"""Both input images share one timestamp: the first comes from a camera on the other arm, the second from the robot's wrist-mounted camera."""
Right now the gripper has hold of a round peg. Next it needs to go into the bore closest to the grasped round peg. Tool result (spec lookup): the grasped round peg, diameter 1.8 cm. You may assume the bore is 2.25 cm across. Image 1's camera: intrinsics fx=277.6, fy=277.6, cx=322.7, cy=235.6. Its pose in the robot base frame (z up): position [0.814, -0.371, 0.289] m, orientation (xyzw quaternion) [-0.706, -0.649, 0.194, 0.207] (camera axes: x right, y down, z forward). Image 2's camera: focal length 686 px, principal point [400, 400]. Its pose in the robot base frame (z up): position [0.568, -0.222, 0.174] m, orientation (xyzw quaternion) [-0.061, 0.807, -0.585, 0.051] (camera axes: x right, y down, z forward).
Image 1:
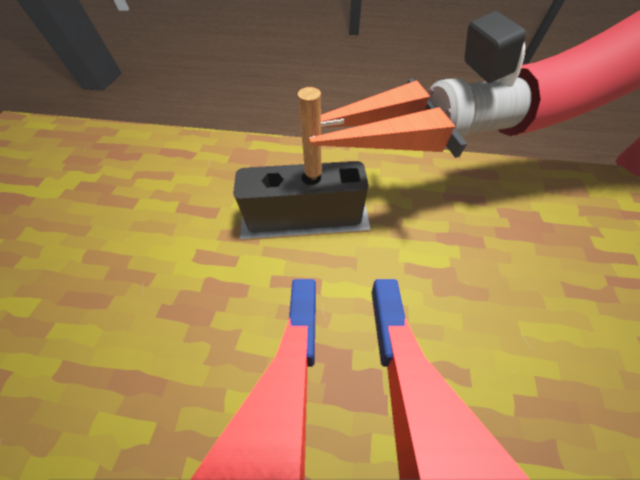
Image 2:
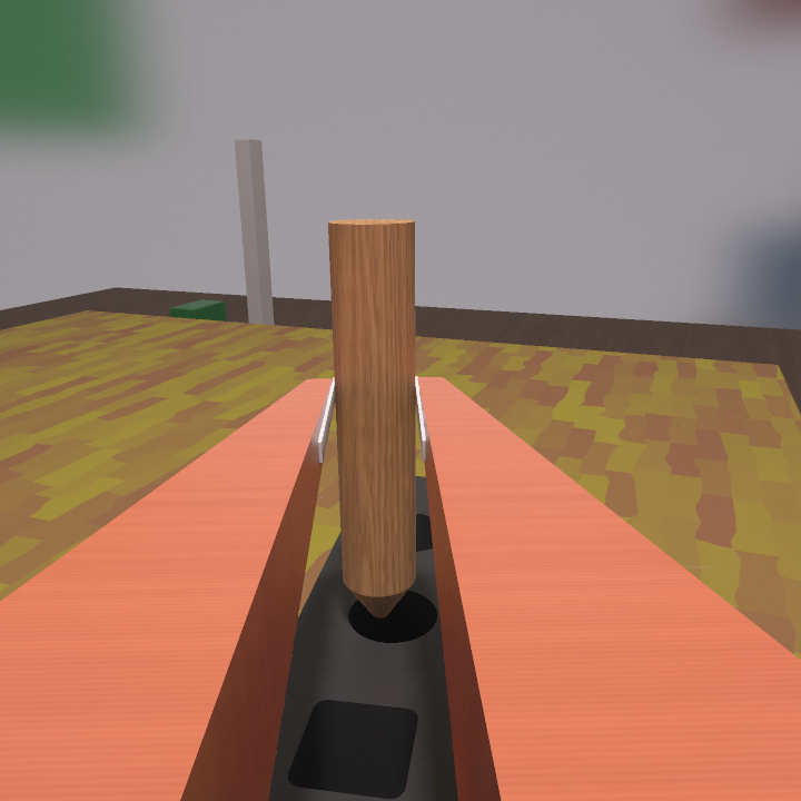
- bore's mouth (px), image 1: [311, 177]
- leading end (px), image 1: [313, 178]
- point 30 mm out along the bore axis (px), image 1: [310, 156]
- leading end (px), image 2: [380, 613]
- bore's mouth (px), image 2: [392, 614]
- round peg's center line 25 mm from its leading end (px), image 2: [378, 523]
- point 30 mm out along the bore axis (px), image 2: [391, 507]
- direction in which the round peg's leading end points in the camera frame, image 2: [0.01, 0.95, 0.31]
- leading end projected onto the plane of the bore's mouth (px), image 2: [380, 618]
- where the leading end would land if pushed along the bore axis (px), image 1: [313, 179]
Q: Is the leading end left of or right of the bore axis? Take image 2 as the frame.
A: left
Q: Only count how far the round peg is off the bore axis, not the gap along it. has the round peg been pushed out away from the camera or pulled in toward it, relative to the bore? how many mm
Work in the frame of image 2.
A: pulled in toward the camera, 2 mm
